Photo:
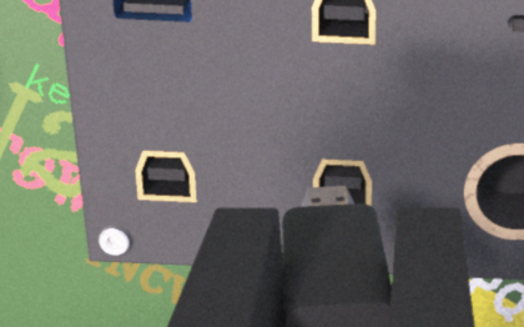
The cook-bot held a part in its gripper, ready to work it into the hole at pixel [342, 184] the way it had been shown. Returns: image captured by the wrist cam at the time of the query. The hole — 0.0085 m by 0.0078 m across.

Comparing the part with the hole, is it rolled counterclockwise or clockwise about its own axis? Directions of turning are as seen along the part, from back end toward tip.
counterclockwise
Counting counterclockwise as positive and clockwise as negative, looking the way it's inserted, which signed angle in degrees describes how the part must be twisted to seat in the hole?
-3°
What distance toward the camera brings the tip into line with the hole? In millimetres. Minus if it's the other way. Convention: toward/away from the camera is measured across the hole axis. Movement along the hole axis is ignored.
-12.9
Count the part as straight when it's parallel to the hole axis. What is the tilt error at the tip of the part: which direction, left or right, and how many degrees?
Left, 6°
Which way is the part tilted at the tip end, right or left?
Left
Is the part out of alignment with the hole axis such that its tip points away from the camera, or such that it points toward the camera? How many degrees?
away, 8 degrees
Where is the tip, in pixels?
(327, 209)
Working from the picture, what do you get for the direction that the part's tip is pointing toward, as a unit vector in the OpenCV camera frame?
[-0.12, -0.43, 0.89]
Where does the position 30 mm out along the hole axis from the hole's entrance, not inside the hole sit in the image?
(329, 272)
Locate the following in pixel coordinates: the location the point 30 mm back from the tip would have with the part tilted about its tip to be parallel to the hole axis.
(309, 319)
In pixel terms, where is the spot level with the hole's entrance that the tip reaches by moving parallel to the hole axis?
(343, 117)
